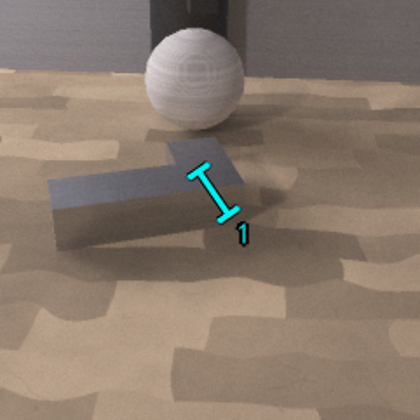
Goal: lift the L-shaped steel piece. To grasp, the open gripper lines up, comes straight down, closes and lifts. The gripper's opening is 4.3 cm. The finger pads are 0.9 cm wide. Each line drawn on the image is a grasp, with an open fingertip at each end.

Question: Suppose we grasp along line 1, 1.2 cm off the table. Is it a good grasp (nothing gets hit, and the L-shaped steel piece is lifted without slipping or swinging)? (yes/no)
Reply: no
